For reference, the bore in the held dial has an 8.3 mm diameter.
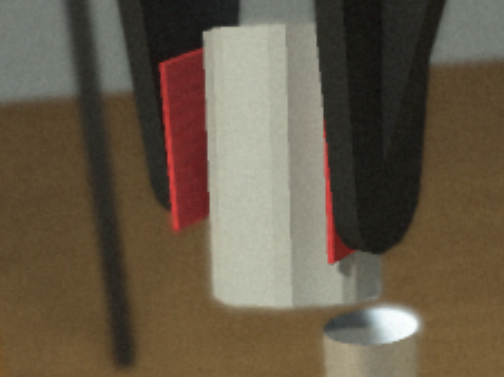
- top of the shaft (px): (369, 326)
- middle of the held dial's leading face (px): (297, 298)
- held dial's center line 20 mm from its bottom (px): (291, 55)
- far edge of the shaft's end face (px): (367, 308)
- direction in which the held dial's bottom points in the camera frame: [0.03, 0.97, 0.24]
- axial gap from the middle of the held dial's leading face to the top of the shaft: 1.9 mm
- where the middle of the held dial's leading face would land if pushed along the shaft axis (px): (298, 318)
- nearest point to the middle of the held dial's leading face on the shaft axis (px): (368, 305)

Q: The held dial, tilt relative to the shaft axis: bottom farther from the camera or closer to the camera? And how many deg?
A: closer, 14°

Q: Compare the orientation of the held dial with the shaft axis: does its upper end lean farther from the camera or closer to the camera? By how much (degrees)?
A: farther, 14°

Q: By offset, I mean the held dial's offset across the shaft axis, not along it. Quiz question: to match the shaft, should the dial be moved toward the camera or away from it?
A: Toward it

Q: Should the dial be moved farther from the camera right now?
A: No

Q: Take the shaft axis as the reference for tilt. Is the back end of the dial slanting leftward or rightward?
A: It slants rightward.

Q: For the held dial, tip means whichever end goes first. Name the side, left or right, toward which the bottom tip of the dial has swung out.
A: left

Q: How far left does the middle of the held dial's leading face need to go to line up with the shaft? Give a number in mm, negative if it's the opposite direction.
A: -6.0

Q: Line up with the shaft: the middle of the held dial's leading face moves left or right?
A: right
